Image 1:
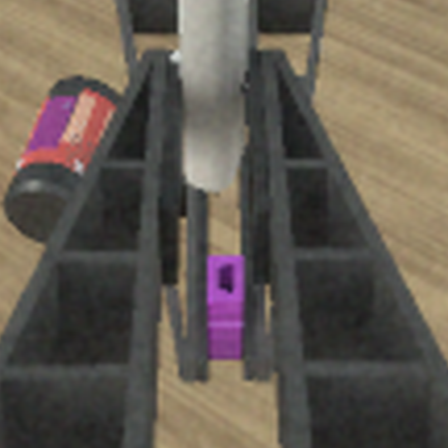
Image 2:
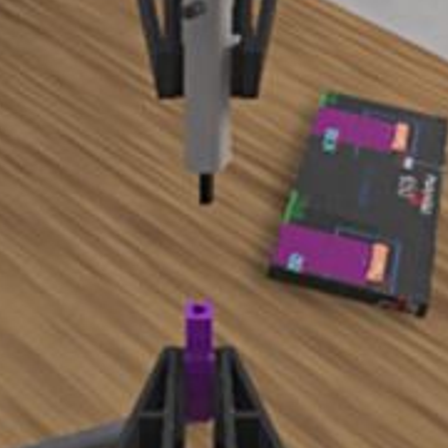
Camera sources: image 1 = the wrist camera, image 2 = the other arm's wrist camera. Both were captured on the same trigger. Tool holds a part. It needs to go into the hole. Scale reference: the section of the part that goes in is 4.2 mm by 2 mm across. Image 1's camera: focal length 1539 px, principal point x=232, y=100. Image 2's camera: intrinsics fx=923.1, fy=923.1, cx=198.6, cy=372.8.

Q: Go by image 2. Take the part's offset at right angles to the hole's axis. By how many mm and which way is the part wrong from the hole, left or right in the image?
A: 1 mm right
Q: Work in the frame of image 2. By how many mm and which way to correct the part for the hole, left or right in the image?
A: 1 mm left
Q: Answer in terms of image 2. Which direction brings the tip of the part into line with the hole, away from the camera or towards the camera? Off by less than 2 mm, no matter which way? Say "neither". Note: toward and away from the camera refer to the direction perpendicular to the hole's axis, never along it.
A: Away
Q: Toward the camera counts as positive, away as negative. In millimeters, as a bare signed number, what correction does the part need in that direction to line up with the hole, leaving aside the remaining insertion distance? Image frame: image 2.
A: -4
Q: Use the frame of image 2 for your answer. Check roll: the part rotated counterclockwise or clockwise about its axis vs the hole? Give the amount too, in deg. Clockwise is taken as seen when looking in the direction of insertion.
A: Unclear from this view: somewhere between 48° clockwise and 10° clockwise. I'd look again from closer, or from another side.
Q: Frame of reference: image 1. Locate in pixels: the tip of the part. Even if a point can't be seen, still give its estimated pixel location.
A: x=215, y=181
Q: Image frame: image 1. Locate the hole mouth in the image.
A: x=225, y=278
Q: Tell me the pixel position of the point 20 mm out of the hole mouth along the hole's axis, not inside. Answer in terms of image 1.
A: x=226, y=215
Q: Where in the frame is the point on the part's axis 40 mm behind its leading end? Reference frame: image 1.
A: x=213, y=13
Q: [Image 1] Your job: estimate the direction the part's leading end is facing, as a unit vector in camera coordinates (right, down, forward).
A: [-0.01, 0.53, 0.85]
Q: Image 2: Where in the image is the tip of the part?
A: x=207, y=202
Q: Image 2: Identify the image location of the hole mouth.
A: x=199, y=309
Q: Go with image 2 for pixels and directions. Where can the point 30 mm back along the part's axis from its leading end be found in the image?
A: x=207, y=23
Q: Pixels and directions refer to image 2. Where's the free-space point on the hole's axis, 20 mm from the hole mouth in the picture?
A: x=199, y=210
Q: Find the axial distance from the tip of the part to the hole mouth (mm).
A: 23 mm
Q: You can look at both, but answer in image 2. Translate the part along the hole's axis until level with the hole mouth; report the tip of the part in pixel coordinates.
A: x=206, y=317
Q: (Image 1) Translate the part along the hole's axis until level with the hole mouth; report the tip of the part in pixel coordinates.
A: x=215, y=255
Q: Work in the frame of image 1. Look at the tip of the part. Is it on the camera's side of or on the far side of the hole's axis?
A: Far side
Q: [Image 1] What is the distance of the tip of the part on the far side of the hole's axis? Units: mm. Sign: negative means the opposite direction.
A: 4
